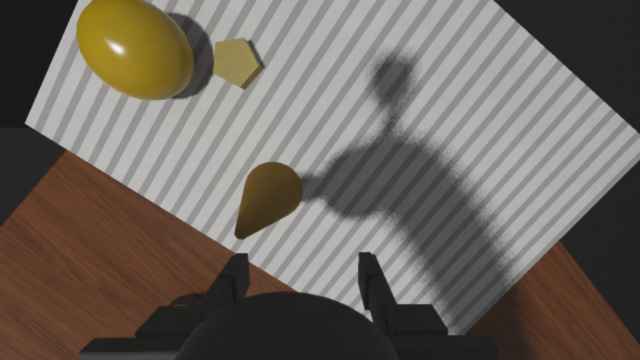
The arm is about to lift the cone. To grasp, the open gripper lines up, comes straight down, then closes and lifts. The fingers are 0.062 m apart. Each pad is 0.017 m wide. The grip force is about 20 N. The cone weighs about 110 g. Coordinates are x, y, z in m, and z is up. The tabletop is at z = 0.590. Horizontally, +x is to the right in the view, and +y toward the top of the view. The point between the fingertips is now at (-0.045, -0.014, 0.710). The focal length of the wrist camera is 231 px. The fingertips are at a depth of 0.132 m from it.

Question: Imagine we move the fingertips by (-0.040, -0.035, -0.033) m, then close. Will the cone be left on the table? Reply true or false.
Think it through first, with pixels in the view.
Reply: Open fingertips: (212, 285) and (295, 284)
Their height above the table: 0.086 m
Way in: clear.
Between the pads: nothing. They close 0.032 m to the side of it.
Answer: true

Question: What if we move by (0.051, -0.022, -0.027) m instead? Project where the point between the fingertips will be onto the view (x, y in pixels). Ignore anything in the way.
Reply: (379, 273)

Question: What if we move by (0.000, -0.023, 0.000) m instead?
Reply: (304, 302)

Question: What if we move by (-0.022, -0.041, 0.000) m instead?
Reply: (269, 328)

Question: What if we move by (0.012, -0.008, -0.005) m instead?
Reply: (325, 274)

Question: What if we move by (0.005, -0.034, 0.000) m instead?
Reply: (312, 319)

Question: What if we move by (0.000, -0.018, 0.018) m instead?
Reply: (301, 320)

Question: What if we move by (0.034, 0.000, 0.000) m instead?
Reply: (363, 268)
